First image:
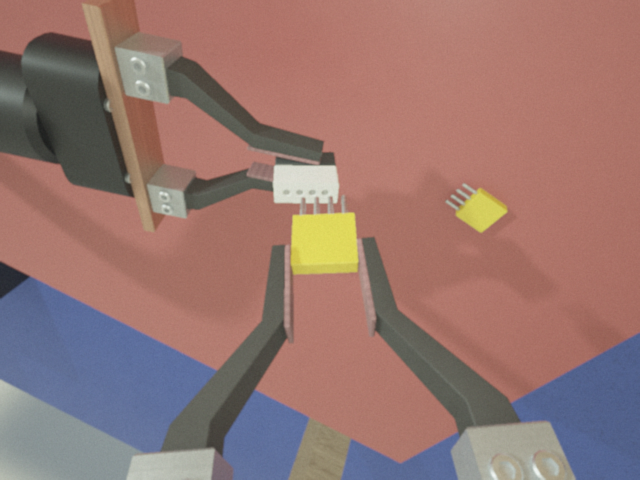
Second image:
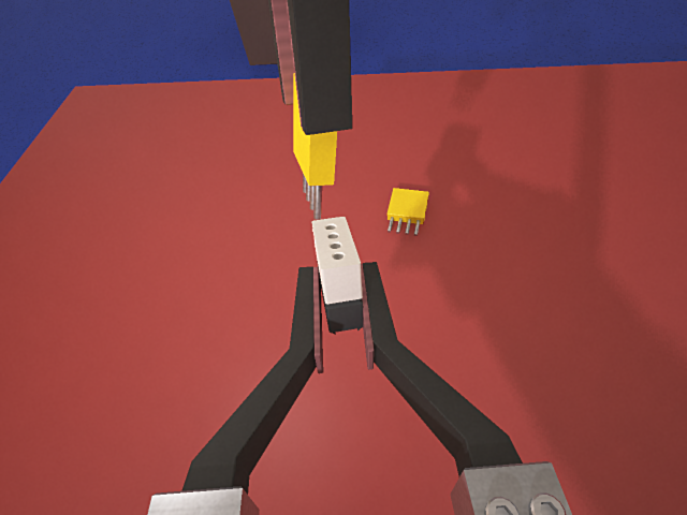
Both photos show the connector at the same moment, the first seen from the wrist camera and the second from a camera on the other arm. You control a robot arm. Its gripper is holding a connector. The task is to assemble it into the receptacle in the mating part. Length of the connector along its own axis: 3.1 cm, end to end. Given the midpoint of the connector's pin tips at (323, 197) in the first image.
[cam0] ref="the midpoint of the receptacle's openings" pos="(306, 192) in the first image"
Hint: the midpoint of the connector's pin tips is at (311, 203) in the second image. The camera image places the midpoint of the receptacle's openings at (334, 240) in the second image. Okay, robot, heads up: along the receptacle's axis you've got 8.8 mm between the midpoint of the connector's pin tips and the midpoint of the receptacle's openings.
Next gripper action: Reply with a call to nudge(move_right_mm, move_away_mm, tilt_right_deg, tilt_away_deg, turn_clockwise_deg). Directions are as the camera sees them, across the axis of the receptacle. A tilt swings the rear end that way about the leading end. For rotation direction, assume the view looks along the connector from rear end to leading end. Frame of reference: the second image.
nudge(5.1, -6.0, -8, 2, 6)
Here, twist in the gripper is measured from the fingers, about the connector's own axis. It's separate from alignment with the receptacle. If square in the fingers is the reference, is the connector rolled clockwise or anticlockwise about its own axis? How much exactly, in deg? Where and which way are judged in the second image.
0°
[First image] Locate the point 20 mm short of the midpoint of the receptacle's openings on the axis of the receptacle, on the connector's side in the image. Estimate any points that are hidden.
(307, 227)
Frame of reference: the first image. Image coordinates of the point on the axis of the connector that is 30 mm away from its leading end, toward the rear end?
(324, 265)
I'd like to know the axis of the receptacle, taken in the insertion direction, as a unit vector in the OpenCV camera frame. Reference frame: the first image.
[-0.05, -0.71, 0.70]
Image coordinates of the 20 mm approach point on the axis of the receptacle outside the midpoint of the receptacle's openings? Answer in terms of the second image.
(327, 171)
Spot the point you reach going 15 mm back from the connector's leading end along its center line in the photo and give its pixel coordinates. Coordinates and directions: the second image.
(312, 150)
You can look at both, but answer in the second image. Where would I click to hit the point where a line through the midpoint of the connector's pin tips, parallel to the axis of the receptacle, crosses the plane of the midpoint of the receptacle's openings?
(314, 231)
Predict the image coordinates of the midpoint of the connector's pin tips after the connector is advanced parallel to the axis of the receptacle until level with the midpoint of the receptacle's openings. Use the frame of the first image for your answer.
(322, 183)
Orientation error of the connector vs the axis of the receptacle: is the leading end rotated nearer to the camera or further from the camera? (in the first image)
Nearer
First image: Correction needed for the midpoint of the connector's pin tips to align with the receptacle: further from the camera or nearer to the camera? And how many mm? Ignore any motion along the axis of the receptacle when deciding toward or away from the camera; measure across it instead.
Further, 4.2 mm
